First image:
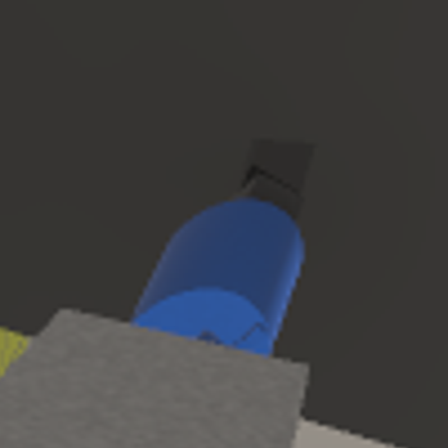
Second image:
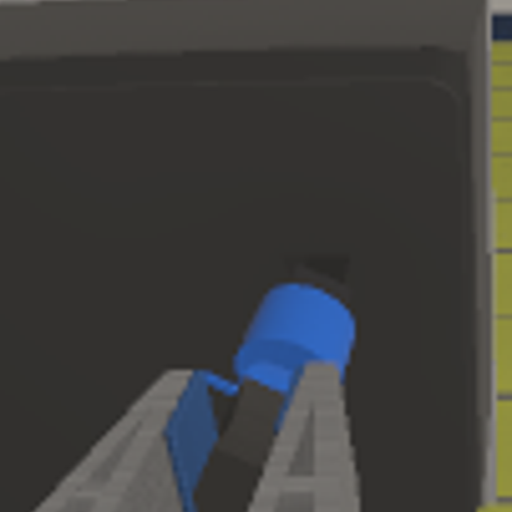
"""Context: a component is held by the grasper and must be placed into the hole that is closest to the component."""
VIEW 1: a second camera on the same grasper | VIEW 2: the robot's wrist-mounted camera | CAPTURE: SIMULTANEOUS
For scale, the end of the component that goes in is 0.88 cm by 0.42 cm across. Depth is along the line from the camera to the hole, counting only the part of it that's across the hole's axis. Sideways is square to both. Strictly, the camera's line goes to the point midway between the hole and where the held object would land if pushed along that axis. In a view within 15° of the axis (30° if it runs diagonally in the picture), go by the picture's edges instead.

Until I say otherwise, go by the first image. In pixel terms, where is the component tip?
(252, 211)
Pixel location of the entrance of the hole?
(271, 185)
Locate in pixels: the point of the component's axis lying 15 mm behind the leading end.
(220, 288)
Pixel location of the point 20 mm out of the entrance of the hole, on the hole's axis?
(229, 286)
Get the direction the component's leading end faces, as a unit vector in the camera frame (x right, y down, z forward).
[-0.01, -0.43, 0.90]
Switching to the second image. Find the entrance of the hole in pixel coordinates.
(317, 272)
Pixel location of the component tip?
(320, 287)
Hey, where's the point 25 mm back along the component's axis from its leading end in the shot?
(289, 368)
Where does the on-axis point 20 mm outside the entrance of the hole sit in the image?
(292, 333)
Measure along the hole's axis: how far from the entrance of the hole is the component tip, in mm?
3.8 mm
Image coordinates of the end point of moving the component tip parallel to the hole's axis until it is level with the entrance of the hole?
(324, 277)
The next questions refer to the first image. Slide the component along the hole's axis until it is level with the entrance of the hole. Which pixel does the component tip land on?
(259, 193)
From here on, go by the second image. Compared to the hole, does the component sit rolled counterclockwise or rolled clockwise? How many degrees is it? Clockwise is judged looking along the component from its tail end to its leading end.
27.0° clockwise
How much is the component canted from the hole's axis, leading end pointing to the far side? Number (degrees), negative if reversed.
0.0
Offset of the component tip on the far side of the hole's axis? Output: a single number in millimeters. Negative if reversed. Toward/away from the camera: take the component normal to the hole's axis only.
0.2
